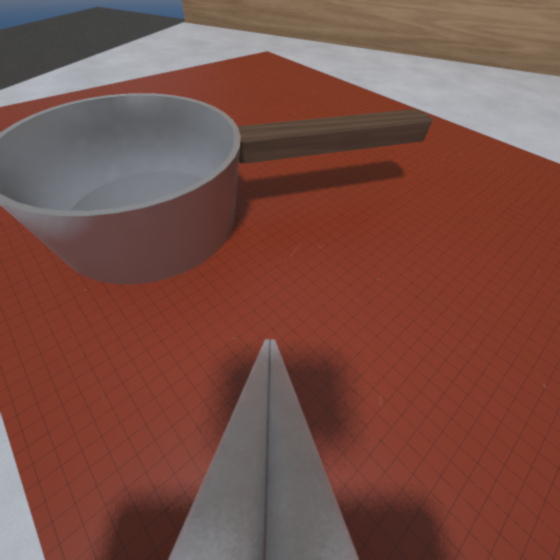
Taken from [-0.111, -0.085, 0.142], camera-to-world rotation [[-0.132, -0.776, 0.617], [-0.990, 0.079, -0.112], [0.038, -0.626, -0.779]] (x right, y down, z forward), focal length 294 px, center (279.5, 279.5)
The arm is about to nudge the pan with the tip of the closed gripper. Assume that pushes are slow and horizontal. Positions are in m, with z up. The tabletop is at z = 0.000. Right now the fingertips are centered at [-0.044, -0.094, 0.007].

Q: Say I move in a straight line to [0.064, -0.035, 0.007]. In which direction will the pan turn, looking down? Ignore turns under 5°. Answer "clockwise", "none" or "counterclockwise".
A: none
